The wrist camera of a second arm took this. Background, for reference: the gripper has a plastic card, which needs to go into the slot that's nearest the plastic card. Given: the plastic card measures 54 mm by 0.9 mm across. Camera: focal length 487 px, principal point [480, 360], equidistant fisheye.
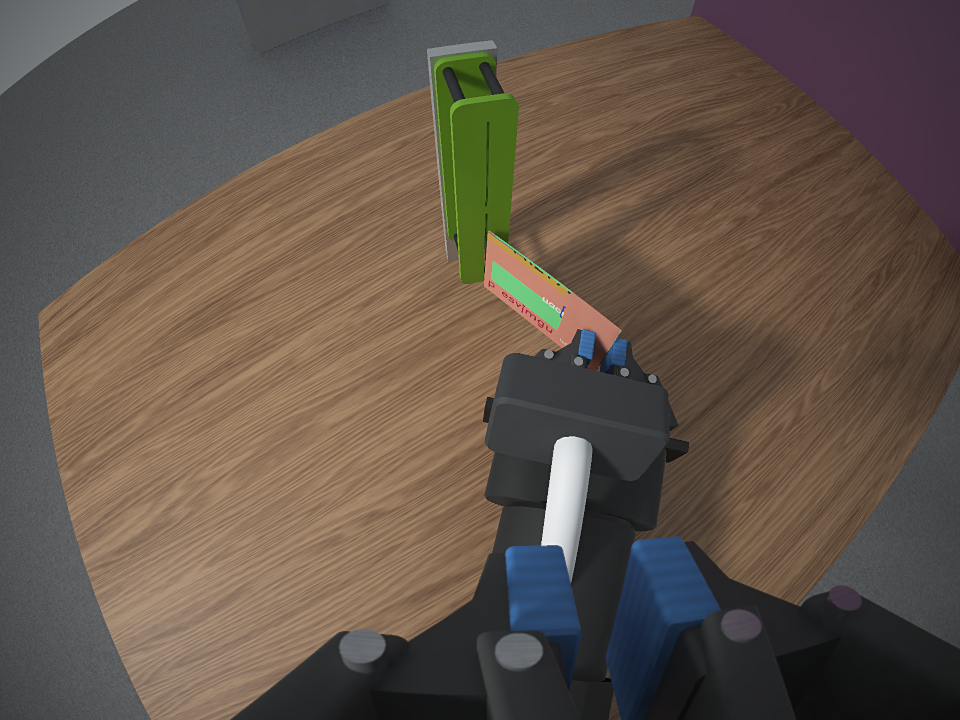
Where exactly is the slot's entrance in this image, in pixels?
[485, 245]

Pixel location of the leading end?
[486, 260]

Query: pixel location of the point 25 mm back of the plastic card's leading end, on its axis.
[519, 285]

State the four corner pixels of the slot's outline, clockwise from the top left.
[485, 215], [487, 214], [486, 271], [484, 271]

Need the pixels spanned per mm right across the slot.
1.8

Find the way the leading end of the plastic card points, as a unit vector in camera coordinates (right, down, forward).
[-0.74, -0.62, 0.25]

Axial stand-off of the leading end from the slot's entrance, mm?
2 mm

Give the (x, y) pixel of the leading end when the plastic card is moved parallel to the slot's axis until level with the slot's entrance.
[485, 257]

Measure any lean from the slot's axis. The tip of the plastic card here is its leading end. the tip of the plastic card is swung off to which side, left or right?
left

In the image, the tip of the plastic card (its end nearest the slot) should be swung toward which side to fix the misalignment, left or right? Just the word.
right

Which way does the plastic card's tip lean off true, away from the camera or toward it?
Toward

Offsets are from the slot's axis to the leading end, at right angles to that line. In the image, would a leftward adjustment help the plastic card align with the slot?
No

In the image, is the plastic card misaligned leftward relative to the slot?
Yes

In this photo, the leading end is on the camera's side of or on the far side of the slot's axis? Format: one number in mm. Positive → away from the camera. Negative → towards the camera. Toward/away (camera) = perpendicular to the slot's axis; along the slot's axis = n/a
+12
